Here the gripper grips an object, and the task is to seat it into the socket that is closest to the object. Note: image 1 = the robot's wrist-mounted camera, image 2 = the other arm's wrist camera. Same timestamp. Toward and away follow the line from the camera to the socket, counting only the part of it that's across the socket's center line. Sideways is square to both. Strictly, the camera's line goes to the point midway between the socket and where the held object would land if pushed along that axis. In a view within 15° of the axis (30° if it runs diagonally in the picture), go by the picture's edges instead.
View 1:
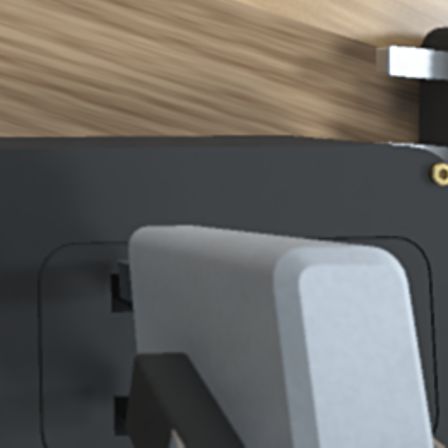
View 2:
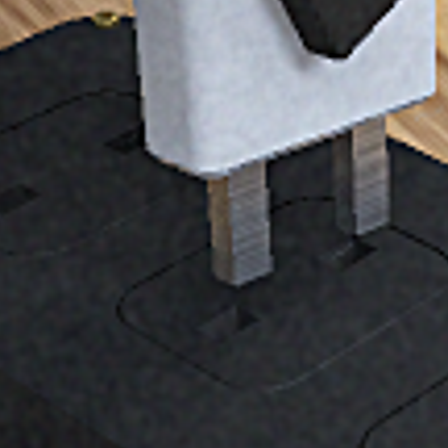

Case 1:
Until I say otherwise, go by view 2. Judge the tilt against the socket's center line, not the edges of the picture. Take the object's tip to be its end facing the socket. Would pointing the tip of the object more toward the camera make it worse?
Yes

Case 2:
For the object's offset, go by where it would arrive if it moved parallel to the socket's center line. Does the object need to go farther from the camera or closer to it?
Closer to the camera, by 2.2 mm.

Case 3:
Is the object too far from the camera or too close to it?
Too far from the camera, by 2.2 mm.
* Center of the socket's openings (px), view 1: (124,353)
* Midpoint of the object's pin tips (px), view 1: (135,343)
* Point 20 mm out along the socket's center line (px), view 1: (185,400)
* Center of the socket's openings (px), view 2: (289,288)
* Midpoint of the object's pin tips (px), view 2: (304,252)
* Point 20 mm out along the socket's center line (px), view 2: (276,160)
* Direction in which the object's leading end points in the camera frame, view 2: [-0.04, 0.86, 0.50]
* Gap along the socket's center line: 4.1 mm
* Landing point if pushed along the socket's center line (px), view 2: (307,277)
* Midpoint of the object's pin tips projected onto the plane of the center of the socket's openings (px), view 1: (124,335)

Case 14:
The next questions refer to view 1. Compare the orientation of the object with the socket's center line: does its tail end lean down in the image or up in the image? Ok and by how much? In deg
3° up
